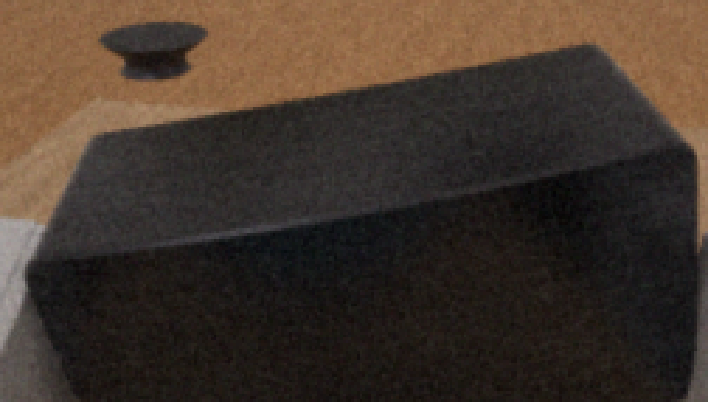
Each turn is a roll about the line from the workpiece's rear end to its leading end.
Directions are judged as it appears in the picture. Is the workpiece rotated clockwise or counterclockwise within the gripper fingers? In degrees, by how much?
10 degrees counterclockwise
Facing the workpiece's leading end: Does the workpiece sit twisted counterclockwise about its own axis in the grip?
No
